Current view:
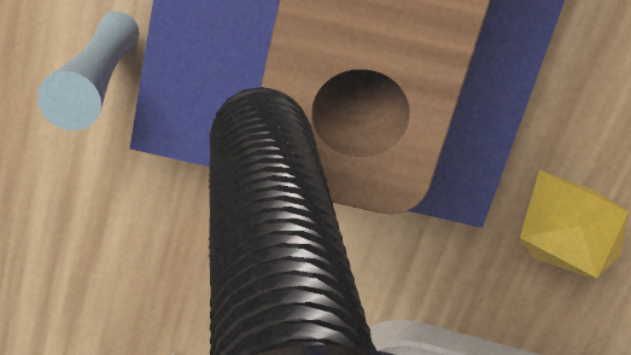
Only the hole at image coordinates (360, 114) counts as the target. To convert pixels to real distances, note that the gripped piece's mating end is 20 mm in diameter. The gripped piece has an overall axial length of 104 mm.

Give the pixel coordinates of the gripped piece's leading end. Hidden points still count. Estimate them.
[260, 133]
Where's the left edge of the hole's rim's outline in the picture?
[311, 110]
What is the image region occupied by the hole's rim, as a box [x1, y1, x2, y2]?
[311, 69, 409, 156]
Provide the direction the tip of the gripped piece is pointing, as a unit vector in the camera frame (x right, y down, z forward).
[-0.04, -0.31, 0.95]
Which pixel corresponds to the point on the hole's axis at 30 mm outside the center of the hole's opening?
[364, 185]
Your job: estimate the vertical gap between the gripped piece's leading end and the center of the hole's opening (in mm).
19.5 mm
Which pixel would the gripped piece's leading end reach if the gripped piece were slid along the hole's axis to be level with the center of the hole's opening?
[268, 92]
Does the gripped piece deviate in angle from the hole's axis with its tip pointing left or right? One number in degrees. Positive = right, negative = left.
-8
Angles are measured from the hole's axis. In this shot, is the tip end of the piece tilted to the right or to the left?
It's tilted to the left.
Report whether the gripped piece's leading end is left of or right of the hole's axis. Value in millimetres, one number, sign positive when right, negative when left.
-20.1
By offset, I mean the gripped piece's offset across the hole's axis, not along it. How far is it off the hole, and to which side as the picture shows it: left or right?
20.1 mm to the left
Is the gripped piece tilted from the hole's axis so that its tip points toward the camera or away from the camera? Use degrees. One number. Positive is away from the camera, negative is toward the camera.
4
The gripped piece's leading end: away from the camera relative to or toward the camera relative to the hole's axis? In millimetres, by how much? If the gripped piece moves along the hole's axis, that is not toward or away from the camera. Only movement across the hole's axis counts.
toward, 3.7 mm
